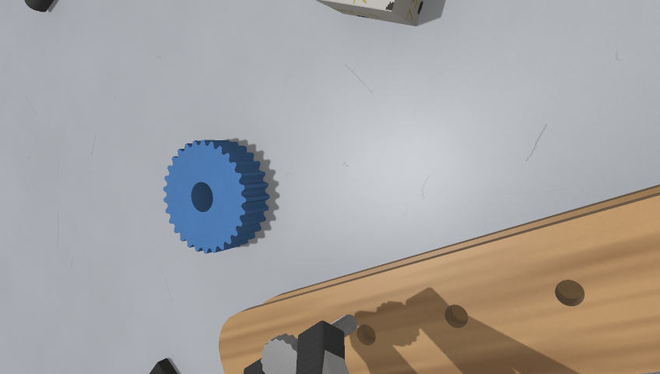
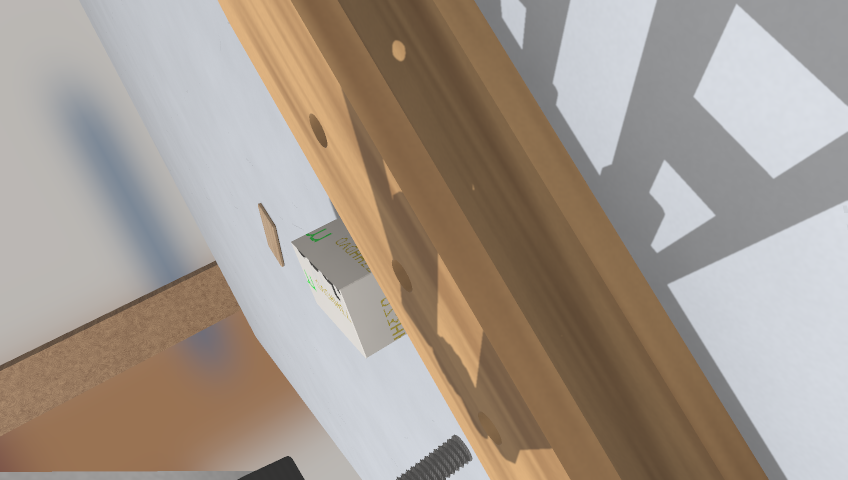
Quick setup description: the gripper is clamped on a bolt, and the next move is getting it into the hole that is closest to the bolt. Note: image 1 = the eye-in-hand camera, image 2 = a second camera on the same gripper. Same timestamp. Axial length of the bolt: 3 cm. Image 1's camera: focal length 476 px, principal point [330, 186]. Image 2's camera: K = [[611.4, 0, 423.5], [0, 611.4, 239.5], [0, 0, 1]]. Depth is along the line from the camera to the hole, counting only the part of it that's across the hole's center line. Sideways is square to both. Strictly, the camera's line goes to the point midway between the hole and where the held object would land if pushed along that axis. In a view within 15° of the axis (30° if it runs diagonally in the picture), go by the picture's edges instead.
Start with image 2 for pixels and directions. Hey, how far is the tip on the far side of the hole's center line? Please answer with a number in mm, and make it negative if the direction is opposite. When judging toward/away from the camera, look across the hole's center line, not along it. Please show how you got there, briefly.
Image 2: tip at [463, 447], hole at [489, 428]
Image 1: tip at [350, 322], hole at [366, 334]
Let g be the gap along the axis, d the offset away from image 2's camera, and s the offset downward in image 2
s ≈ 0.1 mm
In image 2 it looks 5.1 mm out along the axis: 0.96 g + 0.28 d = 5.1
In image 1 it looks -5.1 mm across the axis (down is positive): -0.99 d - 0.13 s = -5.1
Solving: g = 3.8 mm, d = 5.1 mm
So: +5.1
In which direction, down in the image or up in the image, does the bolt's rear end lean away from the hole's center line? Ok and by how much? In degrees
2° down
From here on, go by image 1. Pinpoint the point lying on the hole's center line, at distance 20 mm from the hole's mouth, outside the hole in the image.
[329, 362]
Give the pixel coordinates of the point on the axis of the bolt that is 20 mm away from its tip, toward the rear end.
[308, 348]
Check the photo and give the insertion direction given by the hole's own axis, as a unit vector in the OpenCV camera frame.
[0.51, -0.07, 0.86]
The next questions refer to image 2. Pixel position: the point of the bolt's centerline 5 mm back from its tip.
[438, 466]
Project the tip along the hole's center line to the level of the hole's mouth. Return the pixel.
[482, 433]
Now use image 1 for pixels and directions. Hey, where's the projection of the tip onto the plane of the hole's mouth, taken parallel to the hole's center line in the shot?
[356, 318]
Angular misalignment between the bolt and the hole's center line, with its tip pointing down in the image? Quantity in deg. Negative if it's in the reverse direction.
+1
